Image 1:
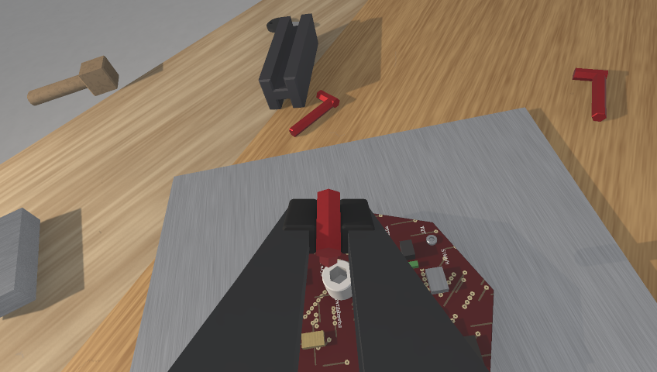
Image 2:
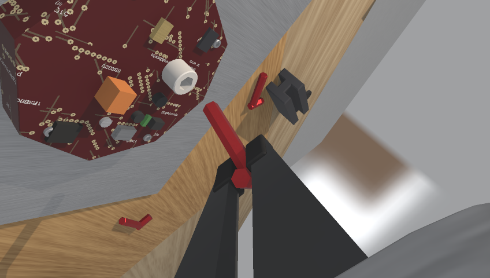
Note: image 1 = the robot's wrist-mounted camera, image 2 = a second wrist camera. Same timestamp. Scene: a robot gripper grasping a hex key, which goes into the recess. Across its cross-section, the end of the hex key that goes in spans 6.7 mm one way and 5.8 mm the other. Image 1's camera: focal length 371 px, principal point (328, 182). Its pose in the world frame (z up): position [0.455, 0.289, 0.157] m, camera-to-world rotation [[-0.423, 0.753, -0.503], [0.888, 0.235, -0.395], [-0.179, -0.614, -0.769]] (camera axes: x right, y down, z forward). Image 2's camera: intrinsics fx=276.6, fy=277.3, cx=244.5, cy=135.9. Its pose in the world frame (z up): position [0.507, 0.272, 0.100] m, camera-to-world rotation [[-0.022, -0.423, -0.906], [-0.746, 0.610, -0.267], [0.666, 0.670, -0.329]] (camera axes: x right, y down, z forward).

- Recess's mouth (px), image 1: (338, 274)
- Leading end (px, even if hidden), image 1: (328, 258)
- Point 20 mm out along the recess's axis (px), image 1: (328, 249)
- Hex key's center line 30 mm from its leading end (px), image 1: (328, 217)
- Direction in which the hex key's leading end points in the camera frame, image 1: [0.00, 0.54, 0.84]
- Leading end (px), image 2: (209, 106)
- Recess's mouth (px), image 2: (186, 83)
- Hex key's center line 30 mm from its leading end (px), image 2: (246, 167)
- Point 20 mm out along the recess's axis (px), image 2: (215, 113)
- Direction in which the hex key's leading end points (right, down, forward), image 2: [-0.50, -0.77, 0.39]
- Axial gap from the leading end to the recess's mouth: 16.7 mm
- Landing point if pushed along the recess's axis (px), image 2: (185, 81)
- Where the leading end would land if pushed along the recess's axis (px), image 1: (336, 279)
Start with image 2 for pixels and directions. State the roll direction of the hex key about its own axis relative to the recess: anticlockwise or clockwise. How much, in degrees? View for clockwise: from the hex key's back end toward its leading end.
Clockwise, 6.0 degrees
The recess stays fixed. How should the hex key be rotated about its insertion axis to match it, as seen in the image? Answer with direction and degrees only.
counterclockwise 6.0 degrees
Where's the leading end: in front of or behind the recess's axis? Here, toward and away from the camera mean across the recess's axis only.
In front
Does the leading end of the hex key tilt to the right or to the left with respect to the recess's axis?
Right
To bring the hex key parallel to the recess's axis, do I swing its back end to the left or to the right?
Right
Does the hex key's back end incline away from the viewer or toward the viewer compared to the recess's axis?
Toward
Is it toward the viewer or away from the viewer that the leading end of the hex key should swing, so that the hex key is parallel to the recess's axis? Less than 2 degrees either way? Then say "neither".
Toward
